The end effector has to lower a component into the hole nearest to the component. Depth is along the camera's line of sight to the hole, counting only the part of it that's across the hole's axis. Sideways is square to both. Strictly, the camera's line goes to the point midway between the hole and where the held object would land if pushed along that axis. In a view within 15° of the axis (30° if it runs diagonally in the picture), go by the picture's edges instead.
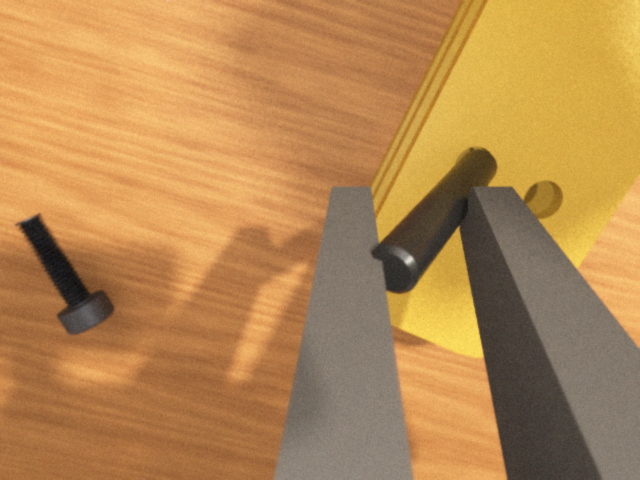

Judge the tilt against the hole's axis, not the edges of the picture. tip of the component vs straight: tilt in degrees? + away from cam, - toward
+25°
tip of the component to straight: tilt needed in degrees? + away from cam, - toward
-25°
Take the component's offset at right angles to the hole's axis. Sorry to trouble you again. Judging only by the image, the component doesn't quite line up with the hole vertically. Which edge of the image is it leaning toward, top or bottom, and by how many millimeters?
Top, 0.7 mm
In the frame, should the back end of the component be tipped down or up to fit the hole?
up
